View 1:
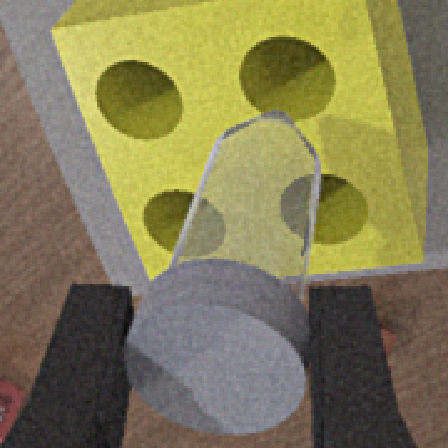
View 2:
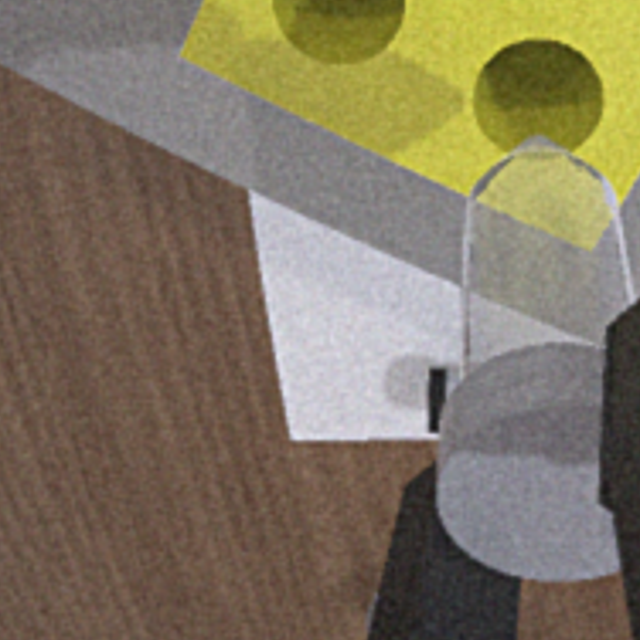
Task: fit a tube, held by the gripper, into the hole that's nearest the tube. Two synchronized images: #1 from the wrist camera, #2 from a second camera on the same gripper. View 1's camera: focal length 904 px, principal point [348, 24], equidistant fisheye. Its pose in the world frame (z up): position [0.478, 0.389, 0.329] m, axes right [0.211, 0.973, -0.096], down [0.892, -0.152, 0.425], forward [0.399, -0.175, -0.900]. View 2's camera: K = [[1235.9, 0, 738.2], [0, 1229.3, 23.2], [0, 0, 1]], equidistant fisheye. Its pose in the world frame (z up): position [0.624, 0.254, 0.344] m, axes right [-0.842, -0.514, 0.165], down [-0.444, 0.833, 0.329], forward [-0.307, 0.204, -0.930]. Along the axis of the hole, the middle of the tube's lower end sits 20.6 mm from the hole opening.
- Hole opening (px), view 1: [287, 80]
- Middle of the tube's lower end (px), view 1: [277, 121]
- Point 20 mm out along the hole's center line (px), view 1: [273, 120]
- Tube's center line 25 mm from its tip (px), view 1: [262, 177]
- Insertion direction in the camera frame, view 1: [0.10, -0.43, 0.90]
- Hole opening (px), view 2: [538, 100]
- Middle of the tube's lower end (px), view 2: [538, 151]
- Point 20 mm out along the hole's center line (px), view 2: [540, 145]
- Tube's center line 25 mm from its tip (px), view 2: [542, 229]
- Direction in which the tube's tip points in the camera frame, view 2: [-0.17, -0.39, 0.90]
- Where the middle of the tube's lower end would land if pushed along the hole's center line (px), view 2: [536, 104]
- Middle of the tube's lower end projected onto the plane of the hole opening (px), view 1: [290, 79]
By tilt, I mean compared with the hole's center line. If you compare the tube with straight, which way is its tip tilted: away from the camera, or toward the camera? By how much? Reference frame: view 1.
Away from the camera, 3 degrees
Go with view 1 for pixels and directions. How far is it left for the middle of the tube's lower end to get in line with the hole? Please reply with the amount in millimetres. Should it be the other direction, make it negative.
1
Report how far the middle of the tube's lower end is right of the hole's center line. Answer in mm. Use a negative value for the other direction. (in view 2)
0
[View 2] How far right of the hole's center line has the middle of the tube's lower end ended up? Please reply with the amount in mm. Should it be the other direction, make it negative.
0
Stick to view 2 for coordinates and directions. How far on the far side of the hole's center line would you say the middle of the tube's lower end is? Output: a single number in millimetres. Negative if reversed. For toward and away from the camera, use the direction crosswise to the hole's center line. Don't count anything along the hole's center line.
1
